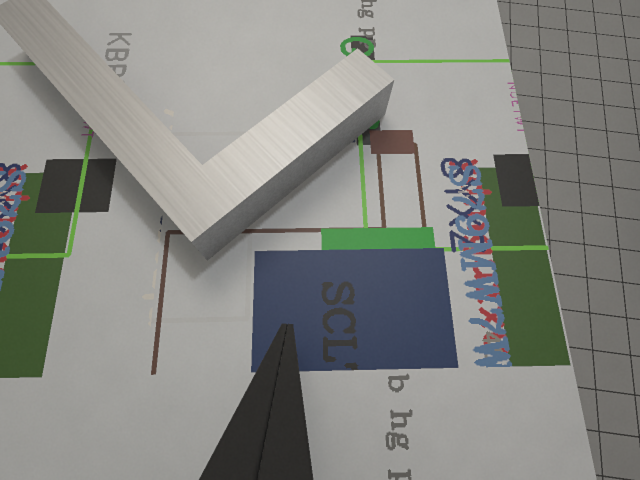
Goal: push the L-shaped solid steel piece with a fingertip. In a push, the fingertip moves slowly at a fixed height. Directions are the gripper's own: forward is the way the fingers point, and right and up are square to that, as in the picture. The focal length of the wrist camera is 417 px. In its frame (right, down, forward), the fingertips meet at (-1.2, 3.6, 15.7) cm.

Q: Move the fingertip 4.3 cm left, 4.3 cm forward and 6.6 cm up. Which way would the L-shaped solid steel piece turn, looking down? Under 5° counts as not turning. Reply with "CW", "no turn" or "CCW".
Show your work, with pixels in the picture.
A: The push goes from (287, 335) to (197, 149).
In the picture, it goes mostly up.
The center of mass is at (184, 124). Projected to the push's height, it's at (186, 128).
The push's line passes through the center of mass.
Pushing up, through the center of mass, slides it with almost no turn.
Answer: no turn
